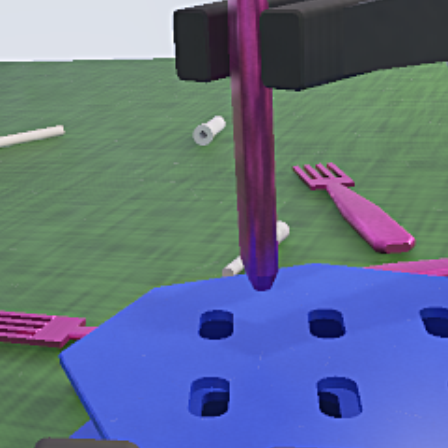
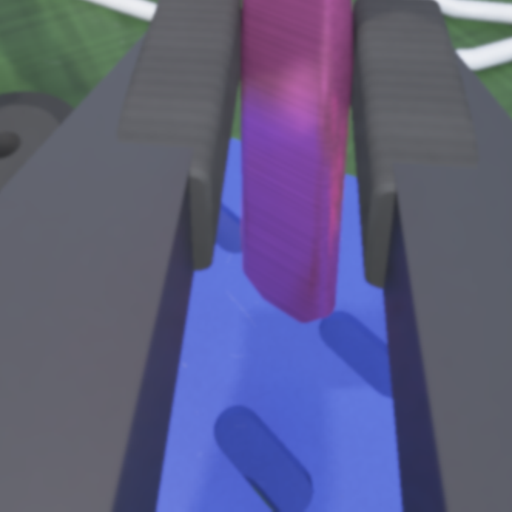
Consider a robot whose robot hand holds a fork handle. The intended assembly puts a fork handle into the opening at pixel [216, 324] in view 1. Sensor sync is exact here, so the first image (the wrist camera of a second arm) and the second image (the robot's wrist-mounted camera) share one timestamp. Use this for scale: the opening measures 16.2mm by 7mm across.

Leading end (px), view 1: (259, 283)
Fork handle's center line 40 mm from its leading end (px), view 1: (250, 67)
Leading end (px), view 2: (287, 302)
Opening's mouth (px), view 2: (365, 352)
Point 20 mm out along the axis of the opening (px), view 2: (373, 264)
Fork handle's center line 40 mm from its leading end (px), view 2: (293, 75)
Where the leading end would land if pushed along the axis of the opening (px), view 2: (286, 351)
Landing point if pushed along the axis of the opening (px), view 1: (259, 339)
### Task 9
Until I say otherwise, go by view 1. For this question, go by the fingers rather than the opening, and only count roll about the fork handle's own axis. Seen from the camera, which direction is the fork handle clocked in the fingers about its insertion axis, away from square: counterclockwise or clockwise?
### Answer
clockwise
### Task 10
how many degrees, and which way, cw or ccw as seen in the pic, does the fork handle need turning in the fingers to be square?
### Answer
31° ccw
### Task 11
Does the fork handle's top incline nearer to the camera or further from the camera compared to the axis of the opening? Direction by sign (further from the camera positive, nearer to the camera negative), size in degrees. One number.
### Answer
-1
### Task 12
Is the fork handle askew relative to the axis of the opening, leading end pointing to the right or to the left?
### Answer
Right
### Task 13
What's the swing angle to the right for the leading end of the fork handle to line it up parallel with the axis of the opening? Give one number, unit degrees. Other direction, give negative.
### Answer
-3
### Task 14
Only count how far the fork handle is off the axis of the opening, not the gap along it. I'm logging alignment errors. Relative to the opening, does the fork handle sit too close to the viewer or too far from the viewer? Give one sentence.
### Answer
It sits too close to the viewer.
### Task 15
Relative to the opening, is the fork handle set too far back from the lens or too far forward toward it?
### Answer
Too far forward toward the lens, 8.2 mm.
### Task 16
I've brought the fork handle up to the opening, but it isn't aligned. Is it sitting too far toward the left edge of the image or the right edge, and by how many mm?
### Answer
The right edge, 8.6 mm
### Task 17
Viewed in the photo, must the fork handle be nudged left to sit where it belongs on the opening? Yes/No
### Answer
Yes
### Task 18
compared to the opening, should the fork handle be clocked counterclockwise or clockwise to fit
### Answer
clockwise
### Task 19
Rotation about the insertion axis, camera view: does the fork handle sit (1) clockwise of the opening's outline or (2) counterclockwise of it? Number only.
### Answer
2
